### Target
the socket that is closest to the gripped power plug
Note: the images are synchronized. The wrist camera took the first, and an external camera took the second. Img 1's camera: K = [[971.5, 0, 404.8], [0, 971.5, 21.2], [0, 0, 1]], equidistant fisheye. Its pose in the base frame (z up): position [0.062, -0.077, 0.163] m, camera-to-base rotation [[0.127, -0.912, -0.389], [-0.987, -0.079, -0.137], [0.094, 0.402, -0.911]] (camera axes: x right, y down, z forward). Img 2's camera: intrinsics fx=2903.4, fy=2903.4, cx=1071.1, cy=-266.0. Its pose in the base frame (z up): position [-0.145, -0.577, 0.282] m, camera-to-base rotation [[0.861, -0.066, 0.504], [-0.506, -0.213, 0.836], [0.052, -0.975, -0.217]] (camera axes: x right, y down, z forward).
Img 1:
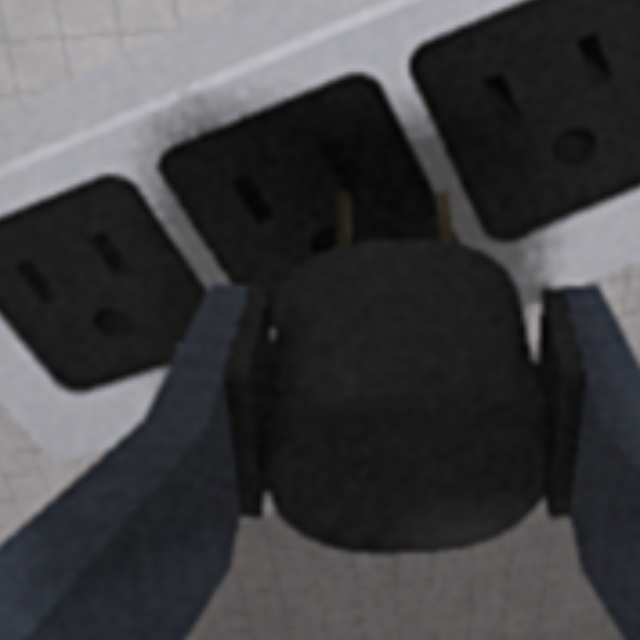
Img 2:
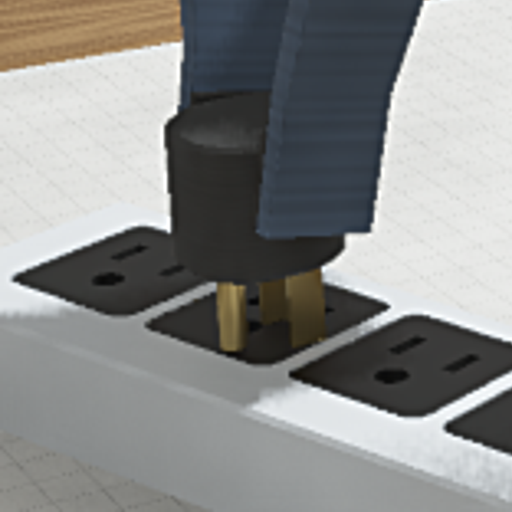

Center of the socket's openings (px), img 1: (313, 212)
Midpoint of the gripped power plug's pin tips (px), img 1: (393, 240)
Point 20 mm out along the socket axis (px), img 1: (316, 310)
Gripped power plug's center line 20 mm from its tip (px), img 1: (400, 344)
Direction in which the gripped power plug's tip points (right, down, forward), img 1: [-0.05, -0.44, 0.90]
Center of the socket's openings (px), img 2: (269, 315)
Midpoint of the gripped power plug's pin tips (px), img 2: (266, 339)
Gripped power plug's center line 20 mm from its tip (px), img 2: (259, 233)
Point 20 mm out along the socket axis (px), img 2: (268, 212)
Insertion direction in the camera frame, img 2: [-0.05, 0.97, 0.22]
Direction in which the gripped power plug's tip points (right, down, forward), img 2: [0.01, 0.98, 0.21]
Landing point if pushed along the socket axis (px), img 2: (266, 341)
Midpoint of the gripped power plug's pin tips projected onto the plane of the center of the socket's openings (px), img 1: (392, 237)
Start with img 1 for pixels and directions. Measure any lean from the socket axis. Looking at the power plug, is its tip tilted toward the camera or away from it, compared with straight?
toward
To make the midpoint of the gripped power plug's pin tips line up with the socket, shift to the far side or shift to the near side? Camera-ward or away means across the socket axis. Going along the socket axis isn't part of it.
Near side
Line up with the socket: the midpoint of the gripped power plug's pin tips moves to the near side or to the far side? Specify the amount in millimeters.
5 mm to the near side
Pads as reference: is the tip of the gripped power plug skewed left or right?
Left
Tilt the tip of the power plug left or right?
Left
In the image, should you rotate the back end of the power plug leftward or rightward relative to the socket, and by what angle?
Rightward, 2.6°
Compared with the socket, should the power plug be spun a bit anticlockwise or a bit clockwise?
anticlockwise
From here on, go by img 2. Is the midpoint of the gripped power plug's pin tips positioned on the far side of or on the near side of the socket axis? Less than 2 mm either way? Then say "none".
Near side
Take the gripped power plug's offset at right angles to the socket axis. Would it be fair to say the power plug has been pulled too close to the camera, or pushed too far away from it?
pulled
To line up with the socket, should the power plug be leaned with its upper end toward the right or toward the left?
Its upper end should be leaned toward the right.
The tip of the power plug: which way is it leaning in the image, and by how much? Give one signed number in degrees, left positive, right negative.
-3.0°
